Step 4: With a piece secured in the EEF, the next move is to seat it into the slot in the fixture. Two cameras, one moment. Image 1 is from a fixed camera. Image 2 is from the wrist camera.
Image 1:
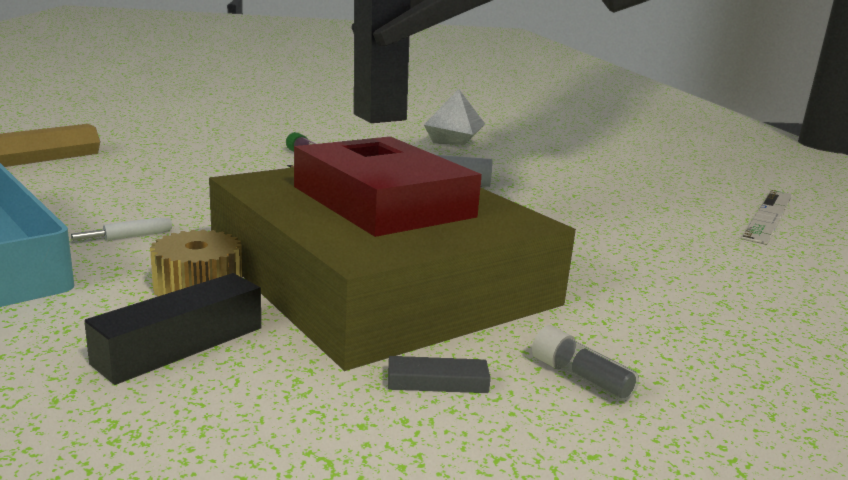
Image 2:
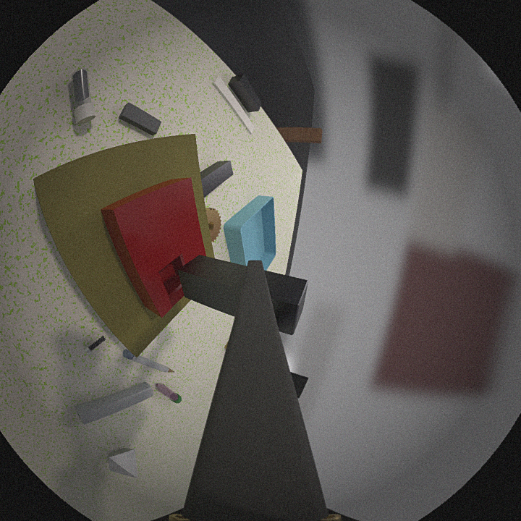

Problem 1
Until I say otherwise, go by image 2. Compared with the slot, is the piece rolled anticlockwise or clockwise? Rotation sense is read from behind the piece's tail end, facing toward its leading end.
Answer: clockwise
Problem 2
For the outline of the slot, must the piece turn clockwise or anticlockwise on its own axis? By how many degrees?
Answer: 6.5° anticlockwise
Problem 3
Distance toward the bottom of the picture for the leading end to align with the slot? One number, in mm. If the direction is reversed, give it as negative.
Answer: 4.3
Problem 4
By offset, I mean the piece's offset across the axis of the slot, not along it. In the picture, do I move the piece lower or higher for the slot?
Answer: Move it lower in the picture.
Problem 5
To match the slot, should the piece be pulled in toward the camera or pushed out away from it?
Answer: Pushed out
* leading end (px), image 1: [380, 117]
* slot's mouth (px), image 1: [372, 149]
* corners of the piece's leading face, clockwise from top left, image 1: [355, 115], [388, 112], [405, 120], [371, 123]
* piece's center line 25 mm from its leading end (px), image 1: [380, 69]
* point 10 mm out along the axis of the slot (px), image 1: [373, 130]
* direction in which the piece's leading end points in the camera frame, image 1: [-0.04, 0.92, 0.38]
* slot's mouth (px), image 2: [175, 276]
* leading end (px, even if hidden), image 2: [191, 275]
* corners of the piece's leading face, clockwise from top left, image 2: [177, 269], [198, 255], [202, 280], [184, 295]
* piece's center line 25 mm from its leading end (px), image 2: [222, 285]
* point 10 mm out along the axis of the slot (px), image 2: [184, 279]
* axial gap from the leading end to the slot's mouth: 18.5 mm
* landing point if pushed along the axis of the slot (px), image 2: [172, 268]
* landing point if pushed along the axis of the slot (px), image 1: [378, 151]
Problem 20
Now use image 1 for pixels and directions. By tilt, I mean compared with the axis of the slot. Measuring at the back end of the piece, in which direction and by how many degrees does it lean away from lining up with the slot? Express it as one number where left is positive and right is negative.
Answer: +1.6°
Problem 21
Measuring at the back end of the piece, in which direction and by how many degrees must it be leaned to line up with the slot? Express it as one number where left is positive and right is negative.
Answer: -1.6°
